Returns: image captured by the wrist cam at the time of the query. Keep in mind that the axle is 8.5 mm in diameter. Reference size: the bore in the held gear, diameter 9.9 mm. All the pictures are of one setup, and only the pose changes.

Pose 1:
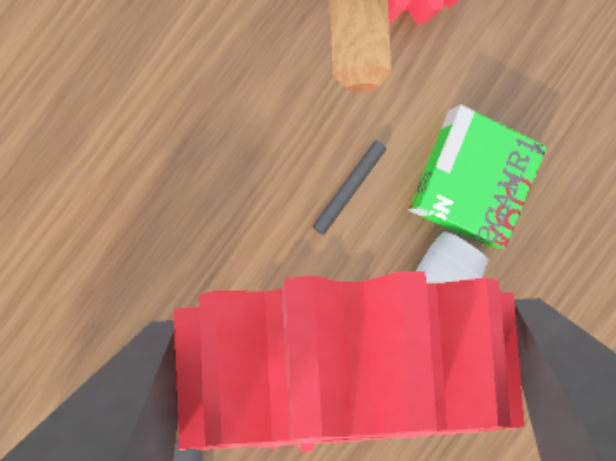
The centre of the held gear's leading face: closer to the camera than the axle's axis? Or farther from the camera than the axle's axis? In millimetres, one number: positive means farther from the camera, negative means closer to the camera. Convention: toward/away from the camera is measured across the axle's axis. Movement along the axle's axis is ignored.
-3.3
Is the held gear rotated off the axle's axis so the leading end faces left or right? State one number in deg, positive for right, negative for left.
-0.4
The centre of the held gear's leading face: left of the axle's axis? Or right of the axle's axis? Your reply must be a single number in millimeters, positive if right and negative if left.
-4.6
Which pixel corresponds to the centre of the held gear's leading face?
[344, 306]
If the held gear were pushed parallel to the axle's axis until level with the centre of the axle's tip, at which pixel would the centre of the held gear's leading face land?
[331, 83]

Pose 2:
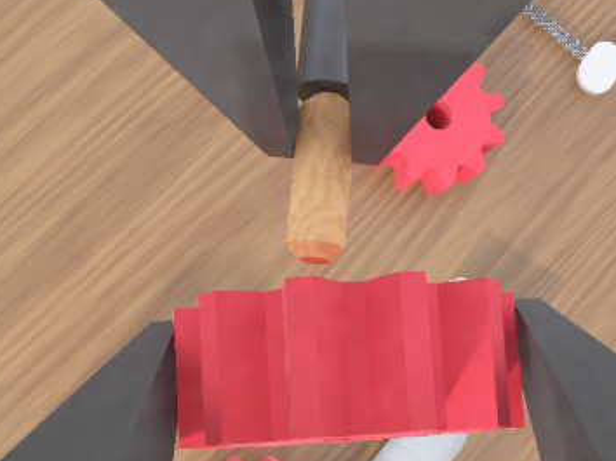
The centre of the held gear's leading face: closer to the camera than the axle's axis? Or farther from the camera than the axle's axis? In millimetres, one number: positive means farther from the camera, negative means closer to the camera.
0.2
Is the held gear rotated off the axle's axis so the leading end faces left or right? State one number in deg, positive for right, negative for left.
-8.6
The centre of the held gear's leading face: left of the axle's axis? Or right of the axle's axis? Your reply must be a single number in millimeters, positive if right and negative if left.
5.0
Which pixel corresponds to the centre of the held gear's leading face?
[344, 306]
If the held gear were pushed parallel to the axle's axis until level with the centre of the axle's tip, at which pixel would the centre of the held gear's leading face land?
[348, 264]

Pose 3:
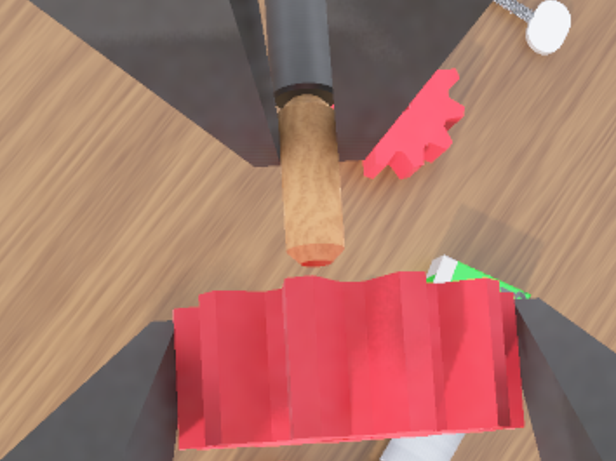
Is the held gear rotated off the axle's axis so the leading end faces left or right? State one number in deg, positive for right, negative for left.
0.4
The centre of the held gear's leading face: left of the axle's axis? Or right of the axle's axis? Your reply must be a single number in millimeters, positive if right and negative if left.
3.6
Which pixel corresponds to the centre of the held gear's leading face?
[344, 306]
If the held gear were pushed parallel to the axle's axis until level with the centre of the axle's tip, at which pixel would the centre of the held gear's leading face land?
[341, 261]
